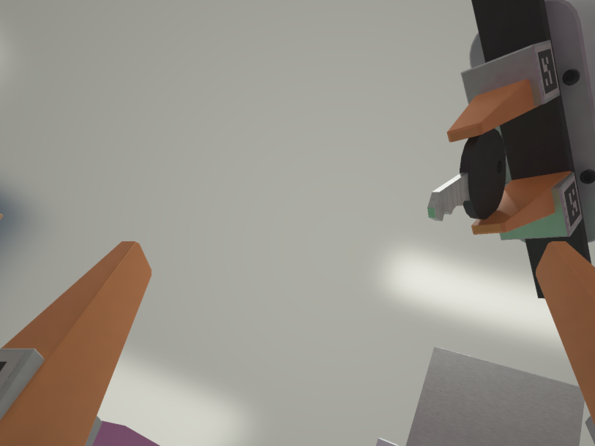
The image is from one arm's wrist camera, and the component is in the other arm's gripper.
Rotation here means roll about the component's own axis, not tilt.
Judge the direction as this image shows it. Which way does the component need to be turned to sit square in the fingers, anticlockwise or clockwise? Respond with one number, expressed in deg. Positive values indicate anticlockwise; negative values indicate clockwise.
10
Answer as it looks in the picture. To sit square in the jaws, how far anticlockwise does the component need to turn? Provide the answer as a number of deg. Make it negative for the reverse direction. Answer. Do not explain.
10
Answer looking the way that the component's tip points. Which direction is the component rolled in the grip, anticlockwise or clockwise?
anticlockwise
